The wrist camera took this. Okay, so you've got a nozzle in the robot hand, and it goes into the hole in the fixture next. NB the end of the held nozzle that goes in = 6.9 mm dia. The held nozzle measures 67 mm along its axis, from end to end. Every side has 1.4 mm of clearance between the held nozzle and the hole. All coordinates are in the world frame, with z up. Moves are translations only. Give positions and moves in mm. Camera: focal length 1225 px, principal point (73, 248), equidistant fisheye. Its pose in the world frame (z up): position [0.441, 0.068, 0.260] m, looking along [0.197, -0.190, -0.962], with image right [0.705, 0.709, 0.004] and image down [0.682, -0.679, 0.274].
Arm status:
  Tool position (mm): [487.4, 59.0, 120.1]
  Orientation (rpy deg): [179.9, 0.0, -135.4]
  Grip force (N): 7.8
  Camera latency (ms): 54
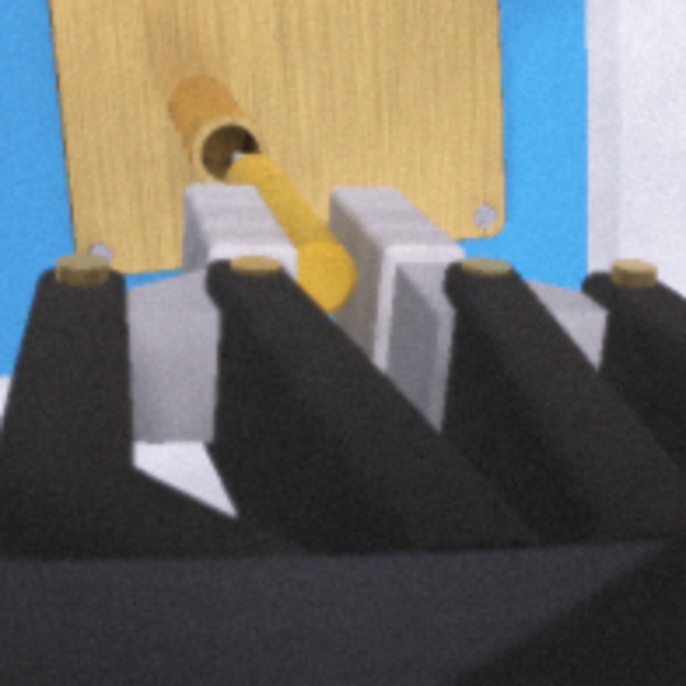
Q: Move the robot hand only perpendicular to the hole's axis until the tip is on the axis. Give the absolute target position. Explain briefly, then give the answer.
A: Now at [487.4, 59.0, 120.1]
Move by [0.8, -0.8, 0.0]
x: 487.4 + 0.8 = 488.2
y: 59.0 - 0.8 = 58.2
z: 120.1 + 0.0 = 120.1
So: [488.2, 58.2, 120.1]
